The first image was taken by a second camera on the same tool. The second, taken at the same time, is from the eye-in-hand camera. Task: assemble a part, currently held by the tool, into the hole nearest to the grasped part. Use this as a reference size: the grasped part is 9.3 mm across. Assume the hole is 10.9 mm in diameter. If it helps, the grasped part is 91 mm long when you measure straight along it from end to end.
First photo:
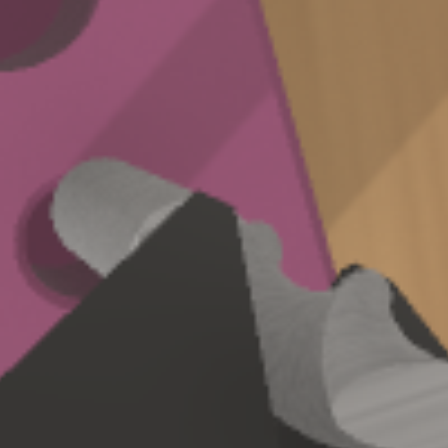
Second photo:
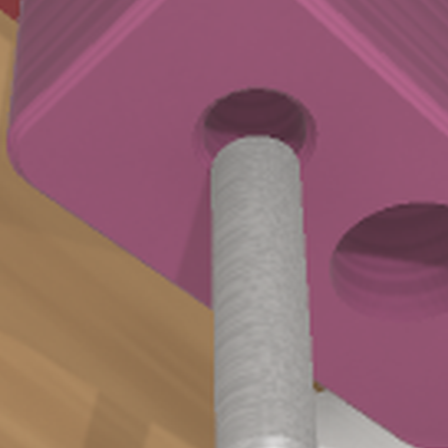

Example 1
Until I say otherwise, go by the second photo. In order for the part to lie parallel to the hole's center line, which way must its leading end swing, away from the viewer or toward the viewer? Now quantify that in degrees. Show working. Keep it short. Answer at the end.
Leading end at (255, 165)
30 mm back along its center line: (263, 383)
If it were straight, that would be at (262, 383)
The difference has a component of 0.9 px away from the viewer
At about 7.04 px/mm, that's 0.9 / 7.04 = 0.1 mm
Its tail end leans asin(0.1 / 30) = 0° that way
So: 0 degrees
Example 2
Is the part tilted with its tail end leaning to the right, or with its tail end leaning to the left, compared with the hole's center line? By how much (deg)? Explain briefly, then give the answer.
Leading end at (255, 165)
30 mm back along its center line: (263, 383)
If it were straight, that would be at (262, 383)
The difference has a component of 1.5 px to the right
At about 10.62 px/mm, that's 1.5 / 10.62 = 0.1 mm
Its tail end leans asin(0.1 / 30) = 0° that way
So: 0 degrees
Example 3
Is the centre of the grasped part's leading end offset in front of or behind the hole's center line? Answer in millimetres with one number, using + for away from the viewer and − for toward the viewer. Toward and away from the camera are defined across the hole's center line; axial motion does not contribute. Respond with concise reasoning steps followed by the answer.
Leading end at (255, 165), hole at (254, 139)
Gap along the axis ≈ 0.2 mm
Pushed straight in, it lands at (255, 164)
Its miss has a component of 25.1 px away from the viewer
Scale that way ≈ 7.66 px/mm
Offset = 25.1 / 7.66 = 3.3 mm
So: 3.3
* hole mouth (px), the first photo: (85, 241)
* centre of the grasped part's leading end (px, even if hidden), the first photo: (101, 208)
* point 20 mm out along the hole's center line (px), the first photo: (124, 271)
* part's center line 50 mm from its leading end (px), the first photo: (226, 283)
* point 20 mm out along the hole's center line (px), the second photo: (259, 279)
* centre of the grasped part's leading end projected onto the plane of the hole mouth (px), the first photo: (101, 208)
